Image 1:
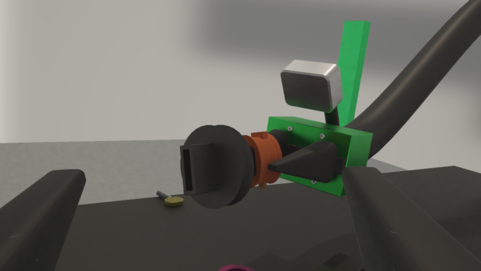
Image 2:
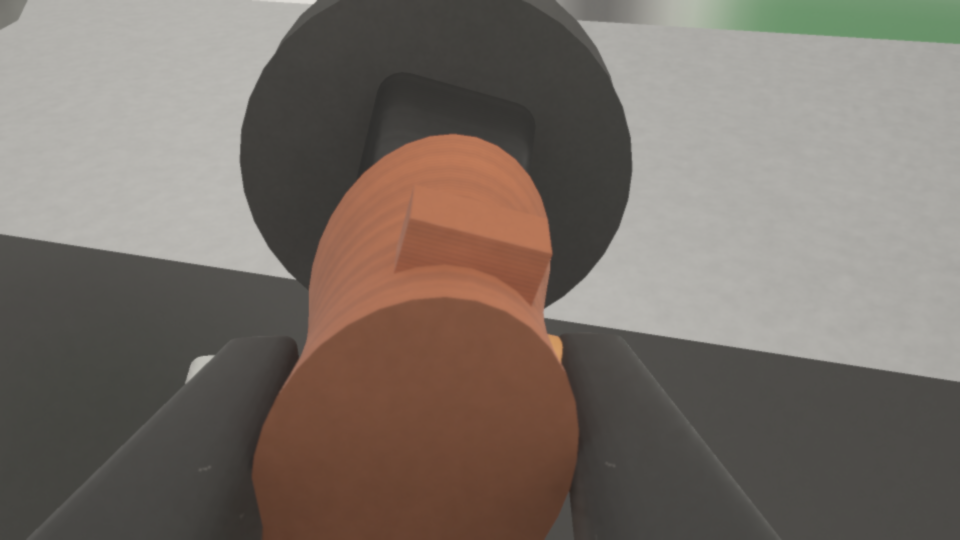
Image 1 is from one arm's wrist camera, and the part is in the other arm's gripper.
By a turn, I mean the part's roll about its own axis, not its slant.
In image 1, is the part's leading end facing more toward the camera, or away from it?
toward

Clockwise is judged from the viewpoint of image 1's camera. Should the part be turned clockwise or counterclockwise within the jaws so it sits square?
clockwise
